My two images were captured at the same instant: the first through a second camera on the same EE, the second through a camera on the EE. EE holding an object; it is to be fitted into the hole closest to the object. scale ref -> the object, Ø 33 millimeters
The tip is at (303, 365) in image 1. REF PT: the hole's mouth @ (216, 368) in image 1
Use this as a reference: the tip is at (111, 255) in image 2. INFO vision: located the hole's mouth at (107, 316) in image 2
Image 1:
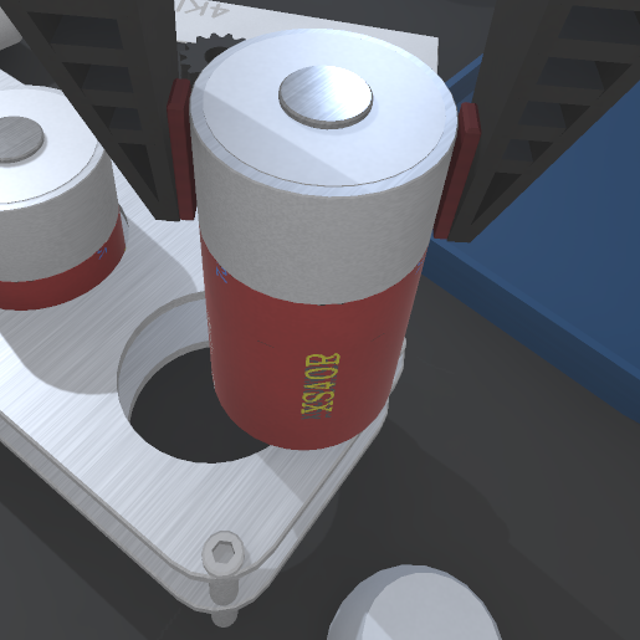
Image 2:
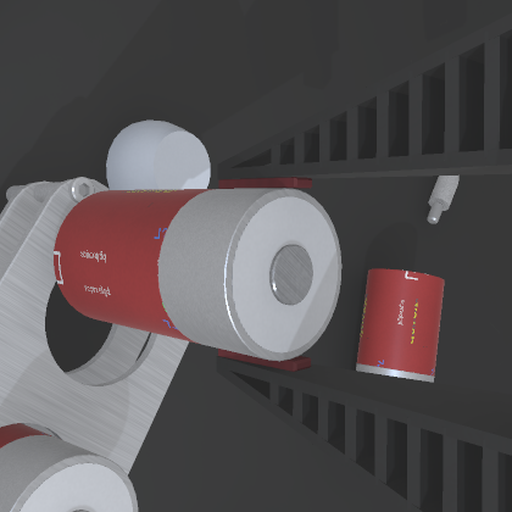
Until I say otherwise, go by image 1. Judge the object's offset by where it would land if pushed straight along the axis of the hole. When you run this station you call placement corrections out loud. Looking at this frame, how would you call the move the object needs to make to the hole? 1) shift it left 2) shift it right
1
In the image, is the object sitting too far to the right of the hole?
Yes
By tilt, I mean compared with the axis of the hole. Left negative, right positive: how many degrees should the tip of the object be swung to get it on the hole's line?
-1.8°
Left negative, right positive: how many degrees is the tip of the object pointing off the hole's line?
1.8°
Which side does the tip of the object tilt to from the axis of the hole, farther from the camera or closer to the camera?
closer
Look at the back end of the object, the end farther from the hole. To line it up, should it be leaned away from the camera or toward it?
Toward it
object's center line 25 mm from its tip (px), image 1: (310, 281)
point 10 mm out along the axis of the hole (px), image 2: (130, 319)
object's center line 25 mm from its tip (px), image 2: (172, 261)
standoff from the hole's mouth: 2.8 mm
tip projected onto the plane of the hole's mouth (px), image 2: (105, 254)
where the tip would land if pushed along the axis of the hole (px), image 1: (302, 372)
